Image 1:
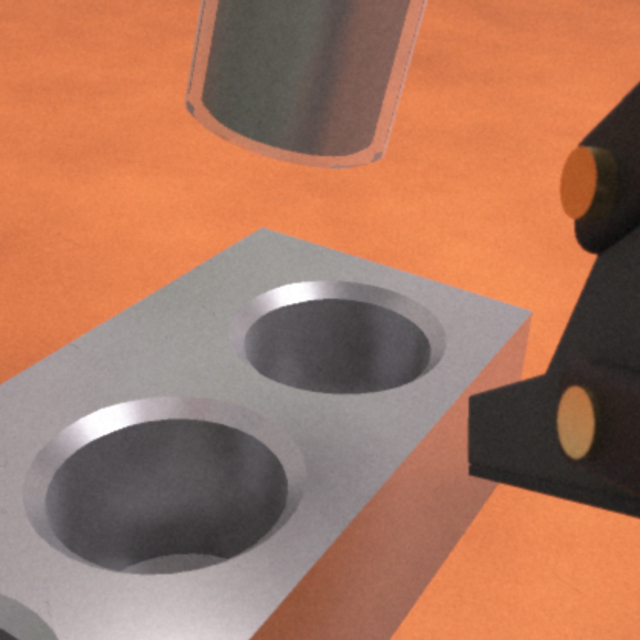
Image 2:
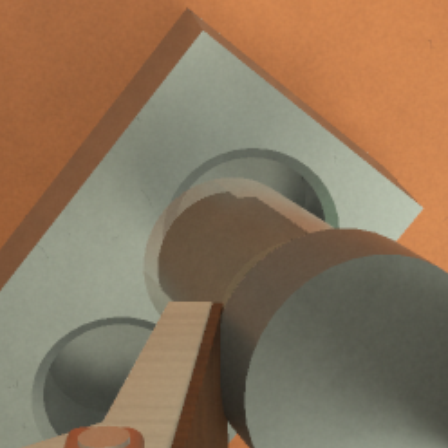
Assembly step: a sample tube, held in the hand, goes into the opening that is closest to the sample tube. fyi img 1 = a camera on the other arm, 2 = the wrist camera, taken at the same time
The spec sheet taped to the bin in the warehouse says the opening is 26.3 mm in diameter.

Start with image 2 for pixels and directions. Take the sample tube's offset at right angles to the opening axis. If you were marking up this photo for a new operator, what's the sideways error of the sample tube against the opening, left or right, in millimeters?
Left, 5 mm
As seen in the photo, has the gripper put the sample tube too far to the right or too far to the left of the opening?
It has put it too far to the left.
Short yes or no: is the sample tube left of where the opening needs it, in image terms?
Yes
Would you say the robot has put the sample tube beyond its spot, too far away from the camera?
No
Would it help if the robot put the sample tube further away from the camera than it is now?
Yes
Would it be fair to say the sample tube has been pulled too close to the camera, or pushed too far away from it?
pulled
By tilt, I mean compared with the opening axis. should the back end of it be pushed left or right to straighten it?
left
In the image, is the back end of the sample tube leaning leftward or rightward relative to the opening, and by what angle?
Rightward, 11°
